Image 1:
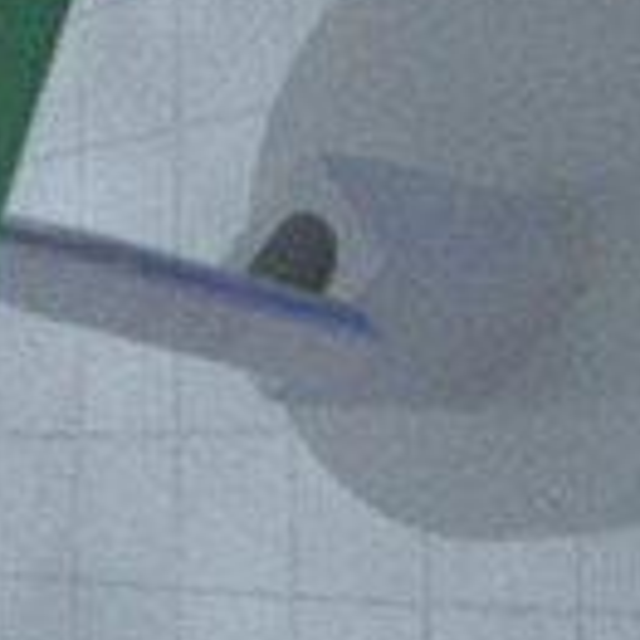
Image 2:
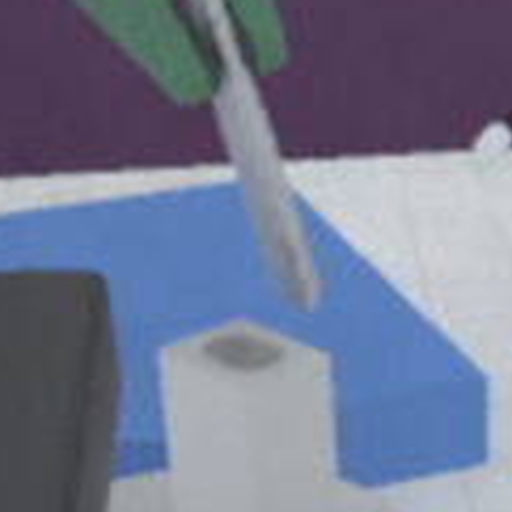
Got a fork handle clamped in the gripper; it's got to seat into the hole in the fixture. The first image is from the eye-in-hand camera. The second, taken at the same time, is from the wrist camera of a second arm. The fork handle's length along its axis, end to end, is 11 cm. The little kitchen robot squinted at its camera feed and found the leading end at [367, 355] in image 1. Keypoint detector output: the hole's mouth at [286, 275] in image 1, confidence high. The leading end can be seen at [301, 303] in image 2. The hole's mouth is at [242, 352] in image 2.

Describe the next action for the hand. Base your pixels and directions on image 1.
Tilt the fork handle's rear end 8° toward the bottom of the picture and 17° to the near side, pivoting on its leading end. Shift the fork handle 7.9 mm toward the top of the picture and 15.6 mm to the far side. Then push it straight in.
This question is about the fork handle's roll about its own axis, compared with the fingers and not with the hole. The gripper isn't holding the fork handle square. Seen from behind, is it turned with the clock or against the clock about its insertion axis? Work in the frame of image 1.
It's turned against the clock.
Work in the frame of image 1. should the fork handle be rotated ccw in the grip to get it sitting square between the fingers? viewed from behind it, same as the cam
no
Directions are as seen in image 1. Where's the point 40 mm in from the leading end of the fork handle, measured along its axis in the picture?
[30, 264]
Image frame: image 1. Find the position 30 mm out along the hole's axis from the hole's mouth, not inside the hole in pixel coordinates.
[89, 250]
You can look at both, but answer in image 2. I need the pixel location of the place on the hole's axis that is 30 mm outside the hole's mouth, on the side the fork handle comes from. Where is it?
[228, 183]
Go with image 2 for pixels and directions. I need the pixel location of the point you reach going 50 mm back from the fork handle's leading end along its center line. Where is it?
[224, 60]
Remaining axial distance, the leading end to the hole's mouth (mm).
2.7 mm
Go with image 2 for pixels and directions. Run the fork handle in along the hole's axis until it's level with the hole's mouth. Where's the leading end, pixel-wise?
[302, 317]
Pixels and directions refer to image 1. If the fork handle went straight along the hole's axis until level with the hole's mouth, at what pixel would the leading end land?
[382, 356]
